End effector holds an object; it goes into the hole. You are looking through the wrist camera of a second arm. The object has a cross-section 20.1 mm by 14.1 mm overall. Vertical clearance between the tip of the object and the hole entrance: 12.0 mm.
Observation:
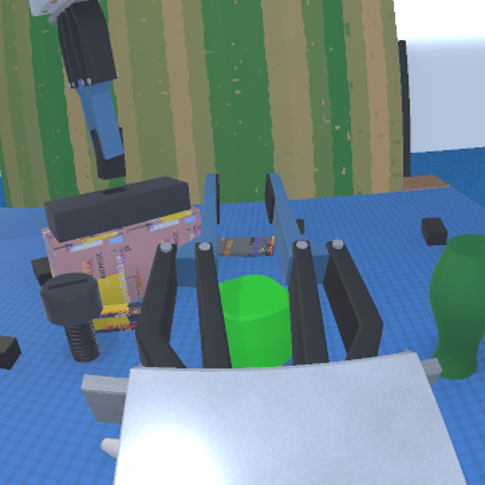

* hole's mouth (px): (113, 191)
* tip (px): (112, 176)
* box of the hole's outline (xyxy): [99, 187, 128, 195]
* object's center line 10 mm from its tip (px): (110, 165)
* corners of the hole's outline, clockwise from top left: (99, 191), (122, 187), (128, 190), (105, 195)
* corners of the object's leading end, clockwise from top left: (98, 177), (120, 173), (126, 176), (103, 180)
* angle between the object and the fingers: 10.2°
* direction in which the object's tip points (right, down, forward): [0.06, 0.99, 0.12]
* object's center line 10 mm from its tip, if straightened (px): (110, 165)
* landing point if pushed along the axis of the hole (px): (114, 190)
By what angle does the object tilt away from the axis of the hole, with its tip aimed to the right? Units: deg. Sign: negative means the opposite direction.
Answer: -2.1
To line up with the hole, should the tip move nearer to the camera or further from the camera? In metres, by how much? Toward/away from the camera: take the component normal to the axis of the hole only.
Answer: Can't tell exactly from this view: somewhere between 0.0150 m nearer and 0.0050 m further. I'd look again from closer, or from another side.
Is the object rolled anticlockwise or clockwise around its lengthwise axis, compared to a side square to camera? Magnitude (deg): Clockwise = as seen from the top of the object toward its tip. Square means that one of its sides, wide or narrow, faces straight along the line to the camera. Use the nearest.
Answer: 19.7° anticlockwise
